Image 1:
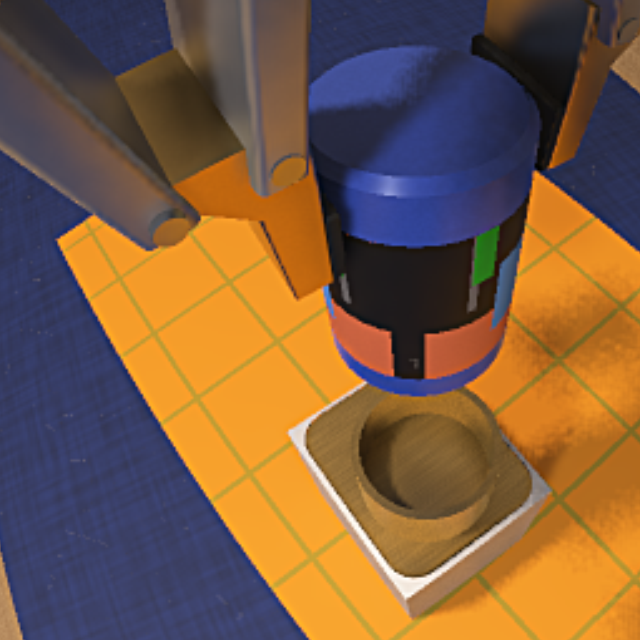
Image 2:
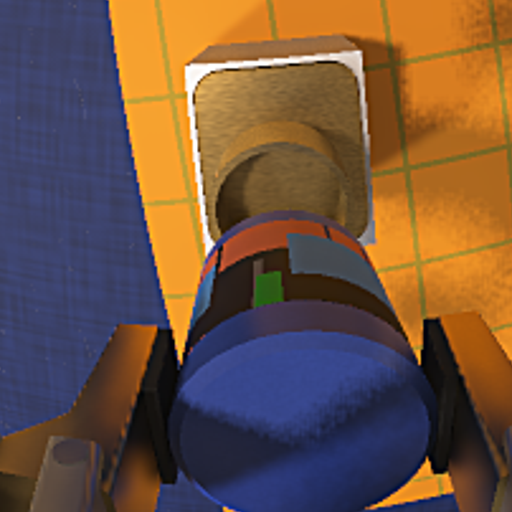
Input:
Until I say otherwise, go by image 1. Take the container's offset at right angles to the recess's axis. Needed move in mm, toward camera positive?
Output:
5.3 mm

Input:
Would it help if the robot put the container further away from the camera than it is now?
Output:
No

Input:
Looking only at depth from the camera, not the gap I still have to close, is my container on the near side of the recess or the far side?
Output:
It's on the far side.

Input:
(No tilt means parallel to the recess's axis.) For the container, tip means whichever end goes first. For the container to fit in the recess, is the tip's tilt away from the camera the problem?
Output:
No

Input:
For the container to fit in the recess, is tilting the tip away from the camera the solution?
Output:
Yes

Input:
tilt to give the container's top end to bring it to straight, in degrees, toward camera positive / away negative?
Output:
+3°

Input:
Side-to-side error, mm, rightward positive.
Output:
-1.4 mm
